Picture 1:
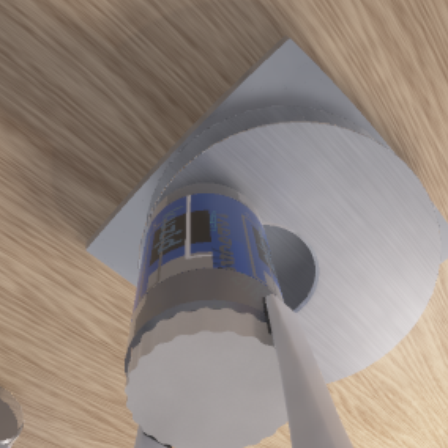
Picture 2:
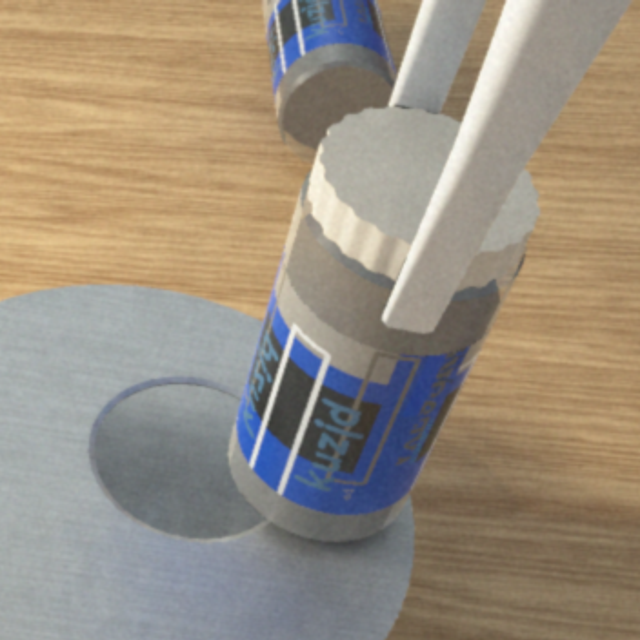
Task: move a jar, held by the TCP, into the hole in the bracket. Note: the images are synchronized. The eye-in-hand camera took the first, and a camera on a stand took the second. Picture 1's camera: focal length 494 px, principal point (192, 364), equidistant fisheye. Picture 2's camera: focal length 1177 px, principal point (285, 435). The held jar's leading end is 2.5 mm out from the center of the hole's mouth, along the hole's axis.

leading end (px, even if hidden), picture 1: (205, 235)
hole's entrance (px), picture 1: (260, 276)
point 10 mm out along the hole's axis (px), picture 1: (261, 285)
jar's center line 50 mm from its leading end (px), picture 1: (207, 284)
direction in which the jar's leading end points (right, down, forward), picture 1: [0.00, -0.66, 0.75]
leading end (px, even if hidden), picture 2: (318, 468)
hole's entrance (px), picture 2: (194, 455)
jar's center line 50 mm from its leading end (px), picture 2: (357, 367)
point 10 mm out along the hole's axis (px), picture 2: (199, 436)
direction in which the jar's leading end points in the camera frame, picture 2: [-0.21, 0.63, 0.75]
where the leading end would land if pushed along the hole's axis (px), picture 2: (316, 472)
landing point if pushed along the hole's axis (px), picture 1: (205, 233)
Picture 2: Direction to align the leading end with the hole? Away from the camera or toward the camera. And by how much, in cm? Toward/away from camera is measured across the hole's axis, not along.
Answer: toward, 1.0 cm
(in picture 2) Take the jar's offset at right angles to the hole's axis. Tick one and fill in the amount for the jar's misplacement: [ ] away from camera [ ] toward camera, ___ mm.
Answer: Away from camera, 10 mm
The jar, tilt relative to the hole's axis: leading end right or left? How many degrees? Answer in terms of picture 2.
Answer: right, 1 degree
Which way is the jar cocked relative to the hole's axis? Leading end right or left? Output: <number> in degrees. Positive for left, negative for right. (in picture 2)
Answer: -1
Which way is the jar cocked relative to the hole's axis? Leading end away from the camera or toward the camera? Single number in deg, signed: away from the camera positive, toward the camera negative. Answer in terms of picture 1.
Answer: -1
